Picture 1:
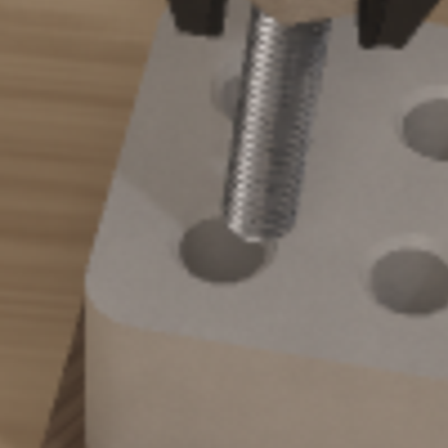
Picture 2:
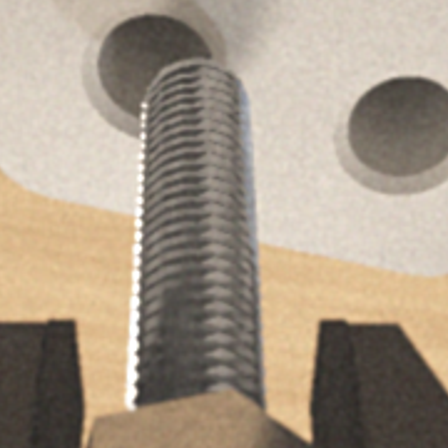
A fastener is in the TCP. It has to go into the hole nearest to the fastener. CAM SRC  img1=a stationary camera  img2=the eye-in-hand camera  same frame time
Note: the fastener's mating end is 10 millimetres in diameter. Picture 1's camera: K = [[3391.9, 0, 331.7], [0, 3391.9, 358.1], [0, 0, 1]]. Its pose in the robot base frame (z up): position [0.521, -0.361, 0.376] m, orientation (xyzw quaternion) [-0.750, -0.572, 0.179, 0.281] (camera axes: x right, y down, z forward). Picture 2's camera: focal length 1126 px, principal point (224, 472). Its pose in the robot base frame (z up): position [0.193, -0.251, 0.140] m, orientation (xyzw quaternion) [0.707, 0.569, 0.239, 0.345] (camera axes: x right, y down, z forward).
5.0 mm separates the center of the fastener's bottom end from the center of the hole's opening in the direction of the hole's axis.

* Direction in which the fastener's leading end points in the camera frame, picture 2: [-0.02, -0.77, 0.64]
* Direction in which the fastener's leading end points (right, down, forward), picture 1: [-0.12, 0.61, 0.78]
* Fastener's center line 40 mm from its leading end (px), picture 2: (197, 428)
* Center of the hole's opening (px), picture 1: (223, 243)
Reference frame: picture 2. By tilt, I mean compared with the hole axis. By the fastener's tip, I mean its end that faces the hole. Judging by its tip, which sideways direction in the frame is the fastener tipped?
Left
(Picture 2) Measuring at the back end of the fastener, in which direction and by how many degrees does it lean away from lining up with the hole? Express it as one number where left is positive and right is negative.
-4°
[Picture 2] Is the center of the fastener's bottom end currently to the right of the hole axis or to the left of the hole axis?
Right
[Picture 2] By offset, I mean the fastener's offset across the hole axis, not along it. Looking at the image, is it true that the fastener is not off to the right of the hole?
No
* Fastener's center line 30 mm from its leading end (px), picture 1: (284, 56)
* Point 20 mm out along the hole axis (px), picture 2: (132, 204)
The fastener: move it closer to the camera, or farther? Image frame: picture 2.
Farther
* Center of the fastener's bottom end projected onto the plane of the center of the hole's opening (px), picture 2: (201, 76)
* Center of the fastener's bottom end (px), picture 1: (258, 215)
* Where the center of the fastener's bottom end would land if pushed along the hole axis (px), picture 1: (257, 241)
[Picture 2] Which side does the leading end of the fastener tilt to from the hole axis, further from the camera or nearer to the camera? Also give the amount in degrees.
0°
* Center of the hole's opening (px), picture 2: (154, 78)
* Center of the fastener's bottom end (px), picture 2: (197, 104)
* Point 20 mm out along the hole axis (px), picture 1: (227, 138)
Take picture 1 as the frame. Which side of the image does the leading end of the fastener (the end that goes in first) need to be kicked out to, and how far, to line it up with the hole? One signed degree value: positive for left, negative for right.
-4°
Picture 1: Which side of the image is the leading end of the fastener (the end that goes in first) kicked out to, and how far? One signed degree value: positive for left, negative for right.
4°
